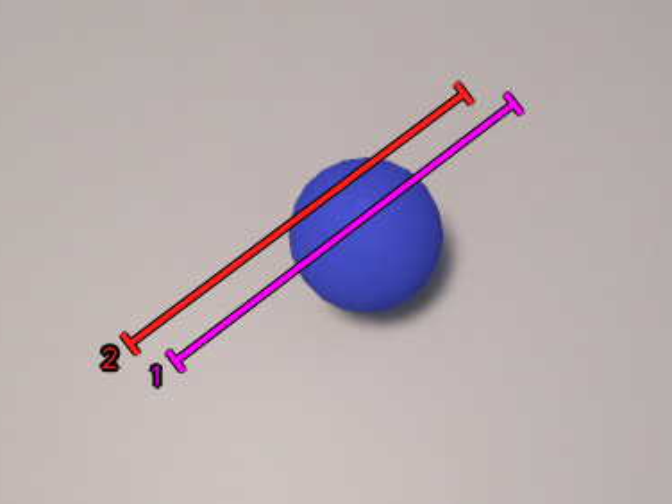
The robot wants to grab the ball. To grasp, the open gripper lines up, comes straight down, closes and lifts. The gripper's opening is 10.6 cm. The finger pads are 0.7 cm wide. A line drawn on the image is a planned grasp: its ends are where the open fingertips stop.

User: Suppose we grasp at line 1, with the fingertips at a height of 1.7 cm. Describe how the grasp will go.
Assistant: It's held firmly, and lifts cleanly.
